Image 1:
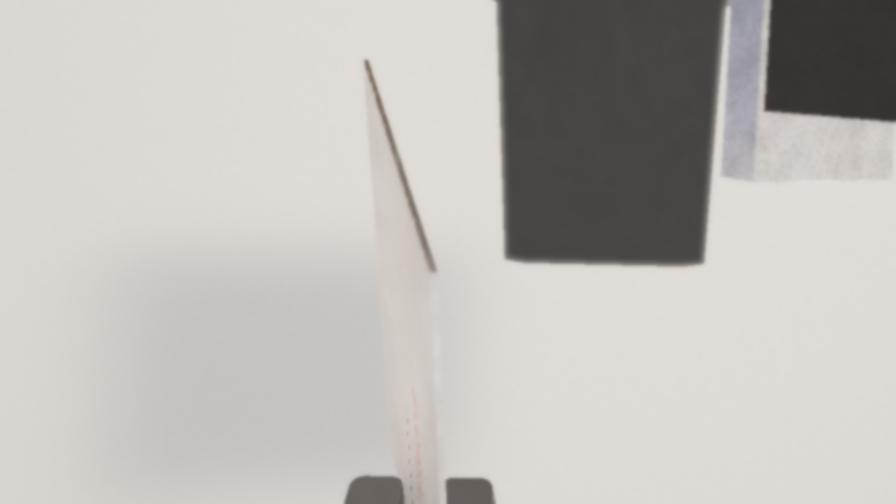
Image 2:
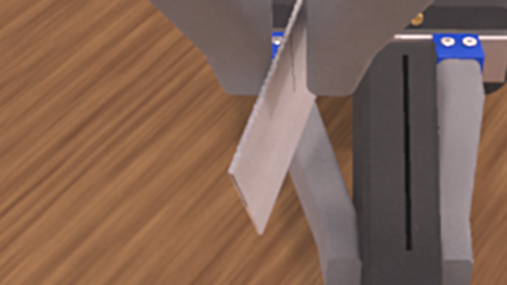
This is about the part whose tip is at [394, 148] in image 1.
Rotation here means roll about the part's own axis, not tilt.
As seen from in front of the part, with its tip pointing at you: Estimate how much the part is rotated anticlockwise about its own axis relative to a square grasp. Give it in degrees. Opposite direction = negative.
20
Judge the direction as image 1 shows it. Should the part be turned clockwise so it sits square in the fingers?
yes
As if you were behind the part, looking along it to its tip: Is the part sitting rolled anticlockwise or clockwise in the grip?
clockwise
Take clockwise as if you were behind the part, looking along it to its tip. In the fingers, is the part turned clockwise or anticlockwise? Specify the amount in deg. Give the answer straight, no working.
20 deg clockwise
